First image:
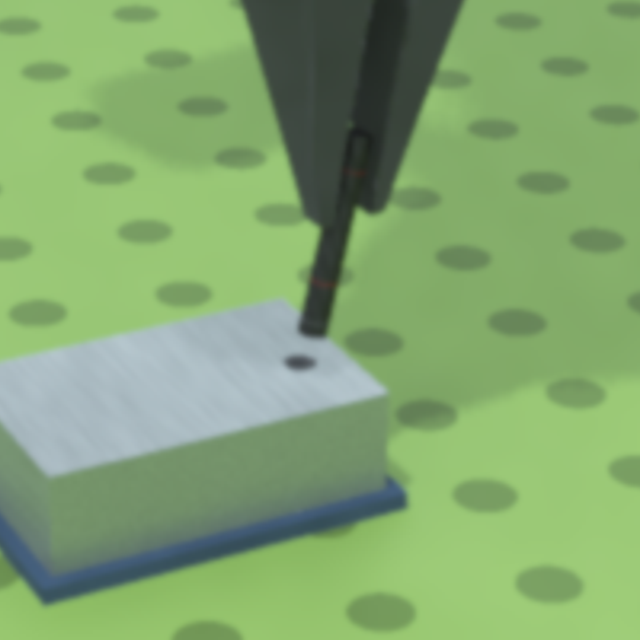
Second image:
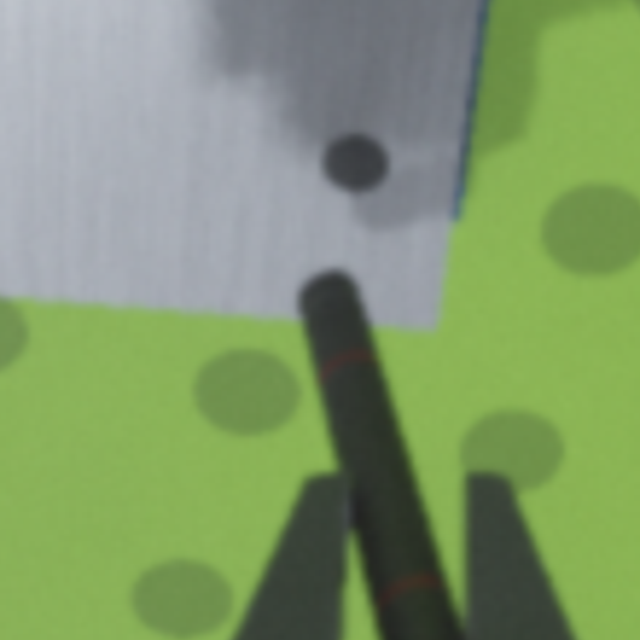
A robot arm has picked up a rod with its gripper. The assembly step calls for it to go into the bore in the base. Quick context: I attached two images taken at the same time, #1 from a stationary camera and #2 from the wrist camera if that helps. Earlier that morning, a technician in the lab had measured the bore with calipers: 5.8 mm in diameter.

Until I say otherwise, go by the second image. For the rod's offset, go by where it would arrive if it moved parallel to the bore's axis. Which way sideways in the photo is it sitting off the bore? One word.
left
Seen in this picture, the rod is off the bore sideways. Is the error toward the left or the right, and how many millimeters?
Toward the left, 1.3 mm
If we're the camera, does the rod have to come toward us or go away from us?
toward us
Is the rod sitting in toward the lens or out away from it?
out
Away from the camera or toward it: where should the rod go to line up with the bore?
Toward it
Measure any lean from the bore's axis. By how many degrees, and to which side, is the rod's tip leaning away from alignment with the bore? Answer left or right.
13.6 degrees, left
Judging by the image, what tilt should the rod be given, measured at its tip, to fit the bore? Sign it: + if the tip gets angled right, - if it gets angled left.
13.6°
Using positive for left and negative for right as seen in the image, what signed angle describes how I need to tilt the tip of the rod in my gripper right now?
-13.6°
